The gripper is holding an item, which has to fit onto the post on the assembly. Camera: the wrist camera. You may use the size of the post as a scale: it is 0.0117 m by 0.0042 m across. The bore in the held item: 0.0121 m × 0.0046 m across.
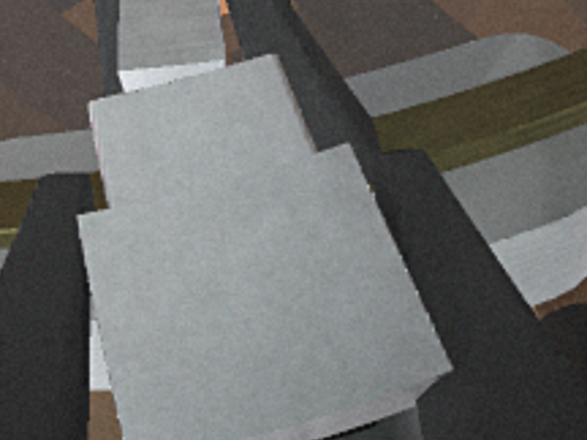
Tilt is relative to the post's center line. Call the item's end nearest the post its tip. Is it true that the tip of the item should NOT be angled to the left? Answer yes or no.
yes
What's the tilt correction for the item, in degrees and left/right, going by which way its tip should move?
11° right
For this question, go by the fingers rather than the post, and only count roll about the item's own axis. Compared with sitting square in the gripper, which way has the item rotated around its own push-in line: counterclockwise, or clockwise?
It has rotated counterclockwise, by 7 degrees.
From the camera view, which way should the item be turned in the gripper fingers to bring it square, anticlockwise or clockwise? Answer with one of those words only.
clockwise
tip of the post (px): (173, 77)
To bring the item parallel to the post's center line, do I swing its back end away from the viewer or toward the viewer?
toward
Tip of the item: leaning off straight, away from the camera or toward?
Toward
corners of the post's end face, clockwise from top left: (117, 71), (223, 59), (227, 81), (124, 92)
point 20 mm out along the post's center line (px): (179, 233)
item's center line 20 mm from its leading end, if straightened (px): (199, 275)
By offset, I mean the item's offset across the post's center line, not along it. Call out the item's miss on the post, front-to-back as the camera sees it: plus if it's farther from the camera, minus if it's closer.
-2 mm
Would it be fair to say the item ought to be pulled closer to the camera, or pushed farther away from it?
pushed
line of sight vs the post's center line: 53°
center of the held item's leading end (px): (189, 106)
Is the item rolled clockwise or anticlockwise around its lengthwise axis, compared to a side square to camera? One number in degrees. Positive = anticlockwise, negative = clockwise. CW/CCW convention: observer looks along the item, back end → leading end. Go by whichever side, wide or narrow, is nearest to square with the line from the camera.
-1
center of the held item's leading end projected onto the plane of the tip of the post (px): (187, 66)
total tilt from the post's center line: 11°
